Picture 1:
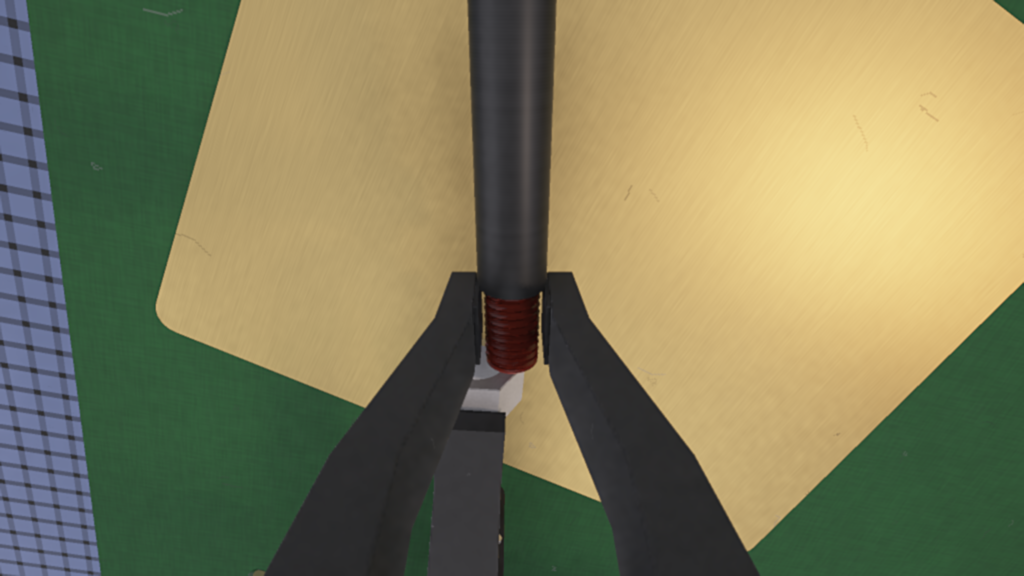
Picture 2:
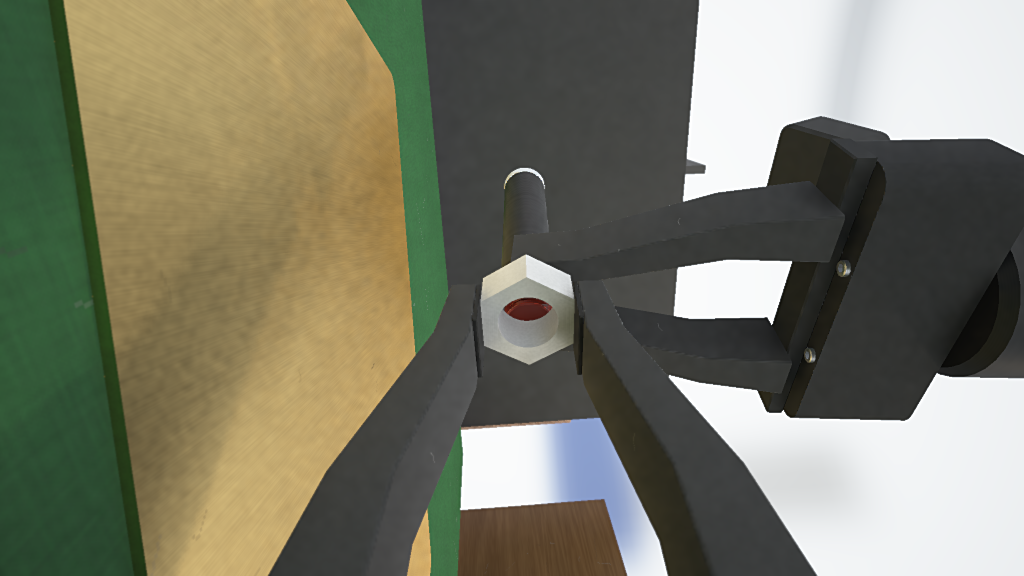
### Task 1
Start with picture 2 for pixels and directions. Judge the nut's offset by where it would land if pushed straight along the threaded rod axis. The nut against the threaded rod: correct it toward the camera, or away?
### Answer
away
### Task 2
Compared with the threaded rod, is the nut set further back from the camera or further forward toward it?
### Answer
Further forward
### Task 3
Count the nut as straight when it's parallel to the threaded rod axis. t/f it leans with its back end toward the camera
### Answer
true
